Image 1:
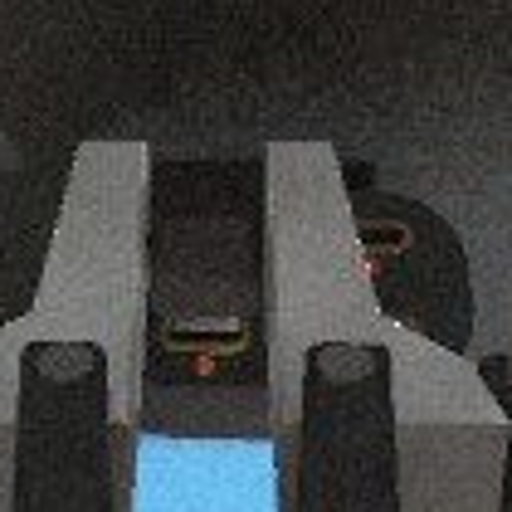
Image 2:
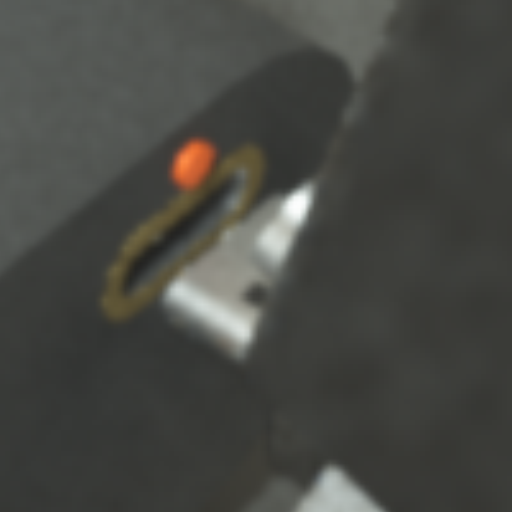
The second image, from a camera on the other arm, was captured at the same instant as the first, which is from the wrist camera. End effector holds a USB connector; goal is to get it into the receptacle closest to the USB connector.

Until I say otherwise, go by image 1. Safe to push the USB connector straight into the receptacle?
Yes. It's lined up and straight, so guide it straight in.
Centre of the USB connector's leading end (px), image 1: (205, 323)
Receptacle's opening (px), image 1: (205, 333)
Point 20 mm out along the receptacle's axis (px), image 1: (205, 229)
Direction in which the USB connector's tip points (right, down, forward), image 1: [0.01, 0.67, 0.74]
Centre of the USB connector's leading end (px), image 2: (220, 254)
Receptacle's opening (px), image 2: (183, 232)
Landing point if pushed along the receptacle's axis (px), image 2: (183, 232)
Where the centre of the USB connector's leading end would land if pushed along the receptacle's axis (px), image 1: (205, 333)
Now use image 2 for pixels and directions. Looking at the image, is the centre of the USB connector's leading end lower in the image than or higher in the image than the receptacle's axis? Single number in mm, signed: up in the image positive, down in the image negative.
0
